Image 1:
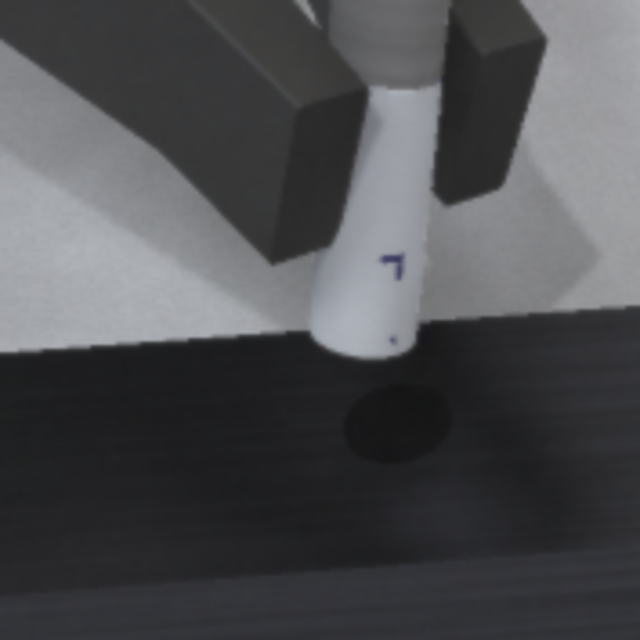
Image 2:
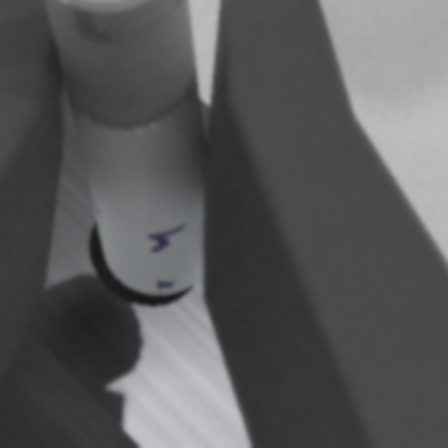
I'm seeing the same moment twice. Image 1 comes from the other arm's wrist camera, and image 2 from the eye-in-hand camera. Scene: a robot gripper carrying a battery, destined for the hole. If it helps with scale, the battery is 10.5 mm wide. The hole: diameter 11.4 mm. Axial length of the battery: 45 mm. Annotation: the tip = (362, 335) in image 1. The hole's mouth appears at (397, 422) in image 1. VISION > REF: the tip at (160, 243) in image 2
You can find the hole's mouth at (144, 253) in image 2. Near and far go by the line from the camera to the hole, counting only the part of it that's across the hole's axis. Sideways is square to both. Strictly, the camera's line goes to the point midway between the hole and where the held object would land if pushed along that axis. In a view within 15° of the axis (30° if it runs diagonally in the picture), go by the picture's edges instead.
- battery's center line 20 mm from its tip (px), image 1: (378, 150)
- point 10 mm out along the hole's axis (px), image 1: (378, 354)
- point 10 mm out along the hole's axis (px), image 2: (174, 201)
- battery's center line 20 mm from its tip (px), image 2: (140, 128)
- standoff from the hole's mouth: 9 mm
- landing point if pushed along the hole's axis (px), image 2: (133, 290)
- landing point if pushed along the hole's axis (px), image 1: (380, 397)
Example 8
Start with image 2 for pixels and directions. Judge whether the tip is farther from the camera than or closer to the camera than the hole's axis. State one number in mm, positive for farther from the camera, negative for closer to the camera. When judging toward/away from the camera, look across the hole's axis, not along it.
-4
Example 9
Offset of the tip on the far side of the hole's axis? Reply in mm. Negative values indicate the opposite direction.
-4
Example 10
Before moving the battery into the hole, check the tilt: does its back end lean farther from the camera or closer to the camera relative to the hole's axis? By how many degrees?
12° closer
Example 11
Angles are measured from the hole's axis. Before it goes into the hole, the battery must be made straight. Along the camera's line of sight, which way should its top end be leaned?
Away from the camera
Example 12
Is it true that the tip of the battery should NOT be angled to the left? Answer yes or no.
no
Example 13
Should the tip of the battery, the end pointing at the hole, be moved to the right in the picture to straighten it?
No
